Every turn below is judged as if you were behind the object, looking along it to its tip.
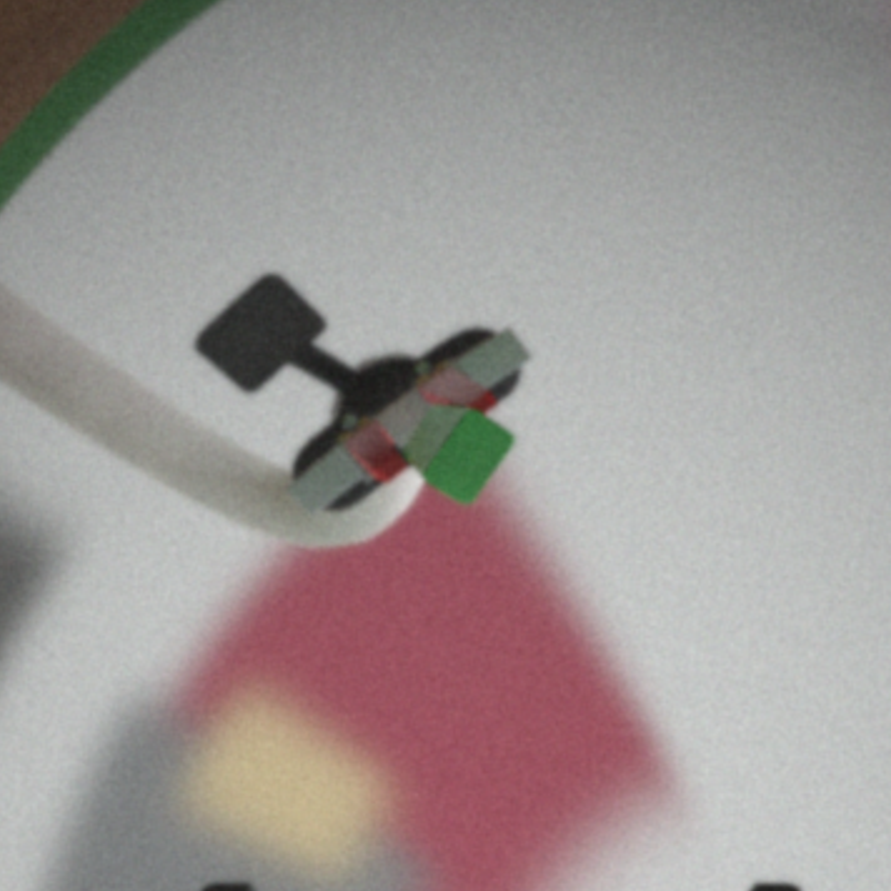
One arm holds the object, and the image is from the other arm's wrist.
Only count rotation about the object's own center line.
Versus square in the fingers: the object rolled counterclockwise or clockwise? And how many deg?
Clockwise, 20°
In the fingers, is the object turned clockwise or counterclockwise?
Clockwise
